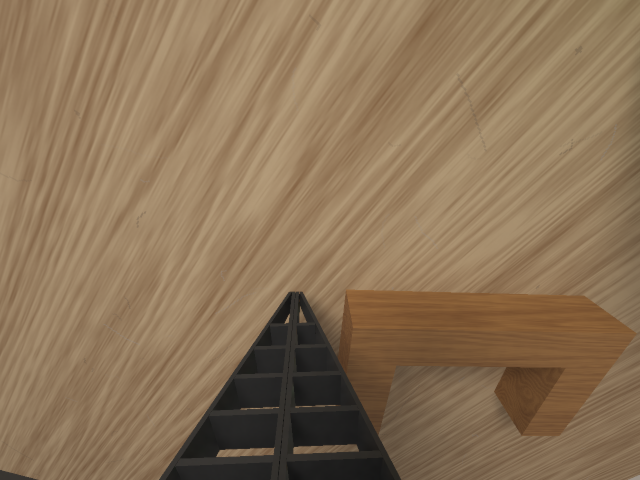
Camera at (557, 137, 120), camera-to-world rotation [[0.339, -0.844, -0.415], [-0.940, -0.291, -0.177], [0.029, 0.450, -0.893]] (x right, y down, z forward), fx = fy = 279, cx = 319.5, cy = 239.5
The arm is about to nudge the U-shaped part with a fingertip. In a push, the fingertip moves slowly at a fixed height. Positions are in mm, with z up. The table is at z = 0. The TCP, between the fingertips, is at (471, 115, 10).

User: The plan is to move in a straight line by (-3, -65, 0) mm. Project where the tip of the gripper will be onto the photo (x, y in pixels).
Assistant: (410, 333)

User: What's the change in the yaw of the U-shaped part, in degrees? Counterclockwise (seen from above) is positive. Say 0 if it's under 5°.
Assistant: 0
